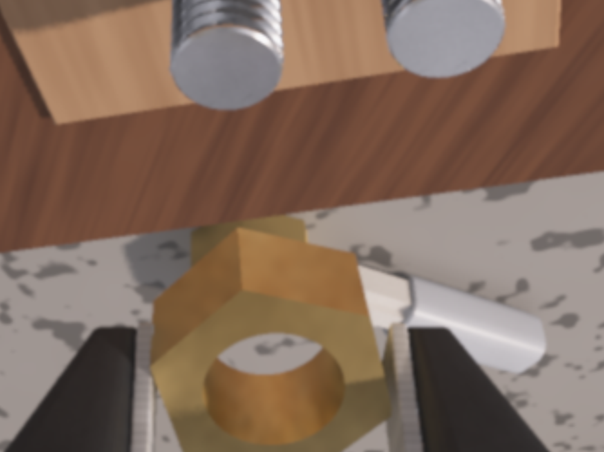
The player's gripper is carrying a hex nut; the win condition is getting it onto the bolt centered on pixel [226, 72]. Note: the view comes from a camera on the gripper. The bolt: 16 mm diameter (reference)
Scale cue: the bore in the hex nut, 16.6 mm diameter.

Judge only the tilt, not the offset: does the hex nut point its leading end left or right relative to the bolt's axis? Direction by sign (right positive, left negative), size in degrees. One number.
-2
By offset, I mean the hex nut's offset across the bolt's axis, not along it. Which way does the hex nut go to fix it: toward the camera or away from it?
Toward the camera, 11.5 mm.
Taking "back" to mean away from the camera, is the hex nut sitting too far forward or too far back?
too far back
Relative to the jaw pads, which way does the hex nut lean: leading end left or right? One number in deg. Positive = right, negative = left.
-1
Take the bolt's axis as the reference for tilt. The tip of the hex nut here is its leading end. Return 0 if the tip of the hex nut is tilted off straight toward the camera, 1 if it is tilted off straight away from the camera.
1
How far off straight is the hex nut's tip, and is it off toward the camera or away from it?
21°, away from the camera
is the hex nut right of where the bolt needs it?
yes
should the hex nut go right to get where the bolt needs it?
no
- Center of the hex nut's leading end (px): (266, 322)
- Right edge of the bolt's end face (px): (279, 70)
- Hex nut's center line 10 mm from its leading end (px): (271, 372)
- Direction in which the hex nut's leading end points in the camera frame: [-0.02, -0.54, 0.84]
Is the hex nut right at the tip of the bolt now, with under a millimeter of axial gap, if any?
No
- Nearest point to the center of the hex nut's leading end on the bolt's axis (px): (229, 270)
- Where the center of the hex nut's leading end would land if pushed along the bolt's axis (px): (259, 129)
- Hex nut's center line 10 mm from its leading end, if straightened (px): (269, 391)
